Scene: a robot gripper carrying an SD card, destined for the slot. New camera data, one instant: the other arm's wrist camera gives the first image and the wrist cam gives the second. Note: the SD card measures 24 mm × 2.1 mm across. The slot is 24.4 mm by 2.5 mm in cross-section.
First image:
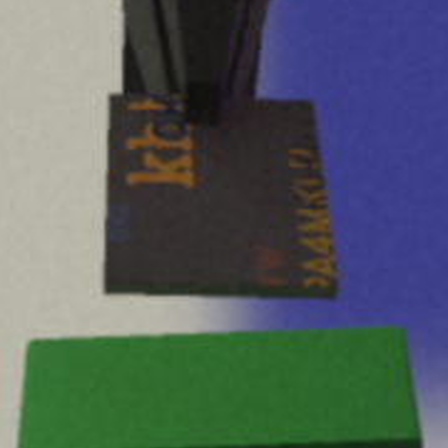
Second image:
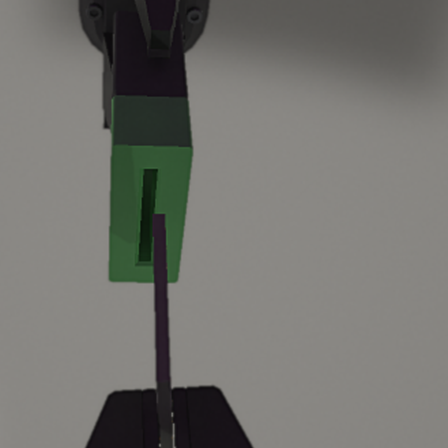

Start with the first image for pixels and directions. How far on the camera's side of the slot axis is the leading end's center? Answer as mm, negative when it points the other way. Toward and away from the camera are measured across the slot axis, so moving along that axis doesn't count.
2.2

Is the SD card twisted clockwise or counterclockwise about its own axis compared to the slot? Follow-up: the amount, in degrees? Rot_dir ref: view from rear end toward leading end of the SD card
Counterclockwise, 5.2°

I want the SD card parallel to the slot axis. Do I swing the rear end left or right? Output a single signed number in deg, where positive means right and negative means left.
0.7

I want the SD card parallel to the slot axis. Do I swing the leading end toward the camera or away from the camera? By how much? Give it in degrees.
Away, 0.5°
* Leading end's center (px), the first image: [221, 291]
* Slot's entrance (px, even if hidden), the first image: [217, 381]
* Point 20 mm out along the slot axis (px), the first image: [213, 243]
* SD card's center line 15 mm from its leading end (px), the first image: [216, 196]
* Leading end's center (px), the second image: [161, 260]
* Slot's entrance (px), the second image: [147, 220]
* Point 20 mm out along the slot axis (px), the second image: [149, 306]
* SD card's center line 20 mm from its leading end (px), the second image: [163, 356]
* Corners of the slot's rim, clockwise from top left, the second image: [143, 171], [157, 171], [150, 264], [138, 263]
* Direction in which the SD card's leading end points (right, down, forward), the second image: [-0.02, -0.72, 0.69]
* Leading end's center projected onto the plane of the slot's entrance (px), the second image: [159, 218]
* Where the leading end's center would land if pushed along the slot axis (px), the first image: [224, 366]
